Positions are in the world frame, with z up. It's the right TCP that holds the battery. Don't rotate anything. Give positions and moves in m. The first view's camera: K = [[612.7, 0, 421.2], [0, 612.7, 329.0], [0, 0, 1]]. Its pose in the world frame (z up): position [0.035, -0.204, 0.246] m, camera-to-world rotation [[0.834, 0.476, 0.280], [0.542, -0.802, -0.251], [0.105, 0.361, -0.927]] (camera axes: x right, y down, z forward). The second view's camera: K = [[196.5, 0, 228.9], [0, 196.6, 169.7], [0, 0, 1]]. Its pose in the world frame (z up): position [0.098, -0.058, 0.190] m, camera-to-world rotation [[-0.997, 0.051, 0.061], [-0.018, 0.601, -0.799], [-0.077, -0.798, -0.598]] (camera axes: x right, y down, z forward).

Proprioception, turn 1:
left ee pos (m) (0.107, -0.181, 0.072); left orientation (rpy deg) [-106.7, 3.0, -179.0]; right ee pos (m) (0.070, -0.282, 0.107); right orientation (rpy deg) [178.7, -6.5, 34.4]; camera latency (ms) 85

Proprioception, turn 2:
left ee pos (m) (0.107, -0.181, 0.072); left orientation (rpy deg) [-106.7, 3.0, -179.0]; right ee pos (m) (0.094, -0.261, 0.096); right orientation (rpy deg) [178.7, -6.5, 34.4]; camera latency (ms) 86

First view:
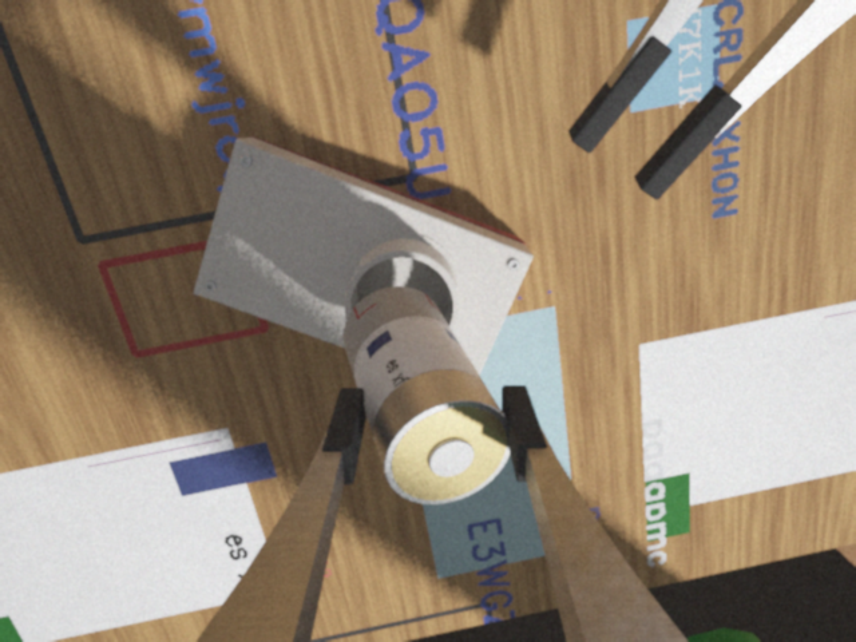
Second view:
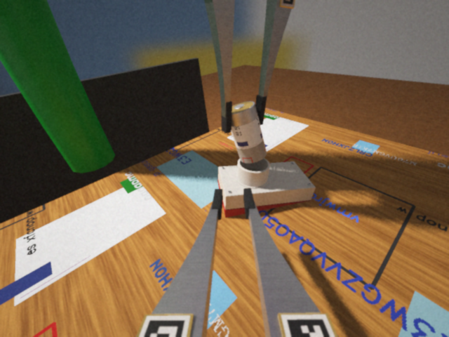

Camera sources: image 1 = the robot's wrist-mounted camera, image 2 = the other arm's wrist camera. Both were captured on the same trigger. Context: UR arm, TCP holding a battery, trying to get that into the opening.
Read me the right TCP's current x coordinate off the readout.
0.094 m
